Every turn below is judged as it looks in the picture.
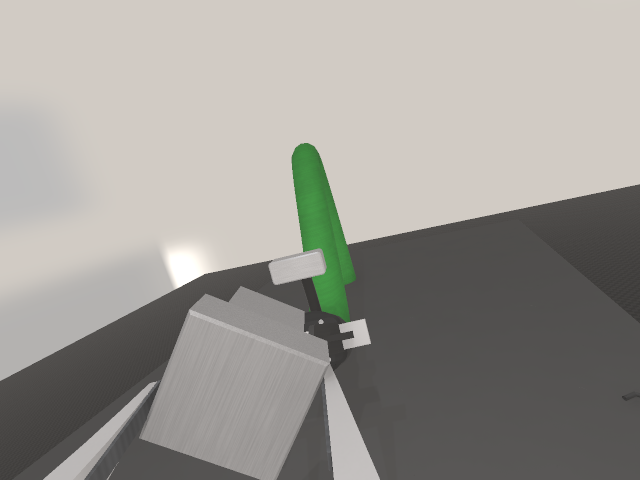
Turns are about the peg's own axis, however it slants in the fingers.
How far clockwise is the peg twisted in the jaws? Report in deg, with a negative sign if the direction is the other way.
29
